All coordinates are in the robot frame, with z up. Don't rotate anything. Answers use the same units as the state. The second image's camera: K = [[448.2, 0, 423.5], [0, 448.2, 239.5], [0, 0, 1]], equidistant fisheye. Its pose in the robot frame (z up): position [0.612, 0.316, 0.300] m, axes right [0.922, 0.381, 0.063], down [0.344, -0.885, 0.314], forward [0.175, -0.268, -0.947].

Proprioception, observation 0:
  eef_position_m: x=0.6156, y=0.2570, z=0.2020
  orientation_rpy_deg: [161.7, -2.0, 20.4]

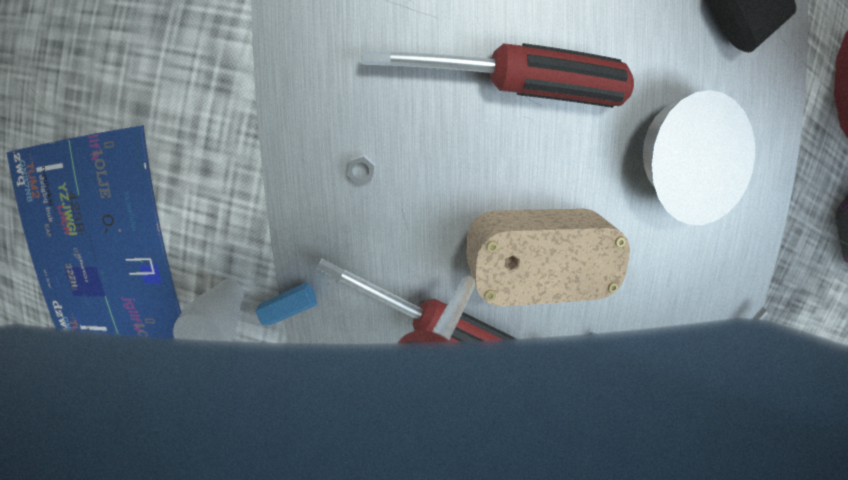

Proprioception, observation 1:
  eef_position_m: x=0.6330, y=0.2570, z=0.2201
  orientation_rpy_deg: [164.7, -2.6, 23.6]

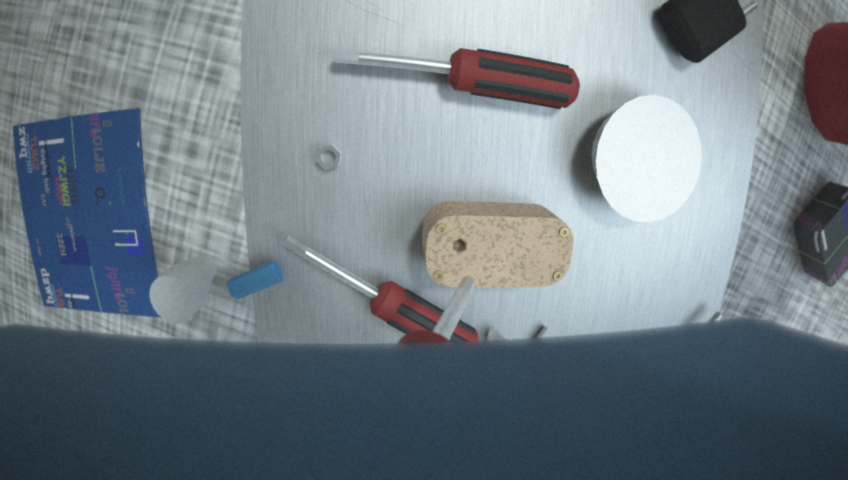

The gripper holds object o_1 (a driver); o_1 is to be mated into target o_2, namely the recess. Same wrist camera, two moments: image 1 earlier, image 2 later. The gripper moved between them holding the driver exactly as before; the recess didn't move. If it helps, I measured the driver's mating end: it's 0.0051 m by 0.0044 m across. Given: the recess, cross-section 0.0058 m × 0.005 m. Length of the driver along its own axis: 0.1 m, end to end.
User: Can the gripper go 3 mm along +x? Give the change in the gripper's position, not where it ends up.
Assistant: x=0.0030, y=0.0000, z=0.0000
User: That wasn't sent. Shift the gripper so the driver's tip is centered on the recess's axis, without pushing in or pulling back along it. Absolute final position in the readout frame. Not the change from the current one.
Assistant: x=0.6316, y=0.2608, z=0.2201
